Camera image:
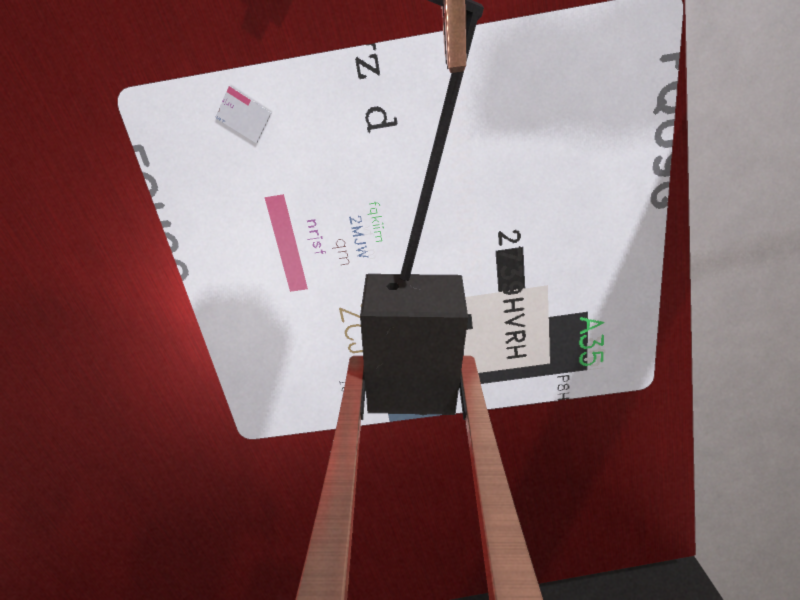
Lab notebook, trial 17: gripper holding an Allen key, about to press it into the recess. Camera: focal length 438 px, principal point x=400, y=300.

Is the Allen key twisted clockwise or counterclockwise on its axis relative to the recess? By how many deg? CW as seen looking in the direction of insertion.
Can't tell exactly from this view: probably between 1° counterclockwise and 36° counterclockwise. I'd look again from closer, or from another side.

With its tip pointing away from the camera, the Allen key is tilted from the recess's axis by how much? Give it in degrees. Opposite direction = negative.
-16

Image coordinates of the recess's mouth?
x=393, y=286

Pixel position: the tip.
x=404, y=278

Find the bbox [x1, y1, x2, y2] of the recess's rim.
[386, 282, 399, 289]

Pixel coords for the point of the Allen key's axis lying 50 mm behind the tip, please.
x=449, y=104

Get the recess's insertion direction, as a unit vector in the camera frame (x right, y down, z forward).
[0.00, 0.77, 0.63]

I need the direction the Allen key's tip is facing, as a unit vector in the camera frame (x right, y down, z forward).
[-0.23, 0.90, 0.38]

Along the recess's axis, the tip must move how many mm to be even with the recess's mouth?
2.9 mm

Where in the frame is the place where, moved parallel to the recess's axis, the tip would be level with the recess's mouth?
x=404, y=286
